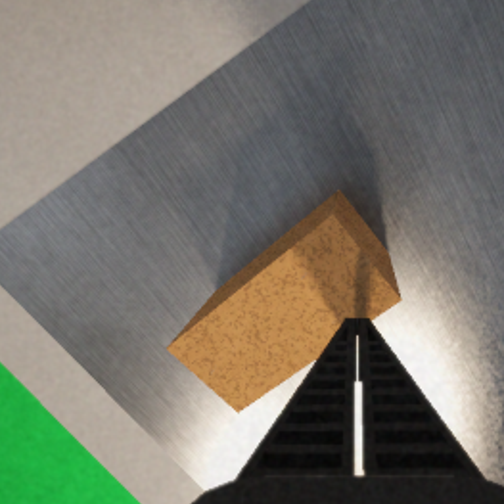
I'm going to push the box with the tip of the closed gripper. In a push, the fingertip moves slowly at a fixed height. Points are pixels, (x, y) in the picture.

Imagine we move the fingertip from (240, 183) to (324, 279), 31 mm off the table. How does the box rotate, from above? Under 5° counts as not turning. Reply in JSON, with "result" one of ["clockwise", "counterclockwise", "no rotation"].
{"result": "clockwise"}
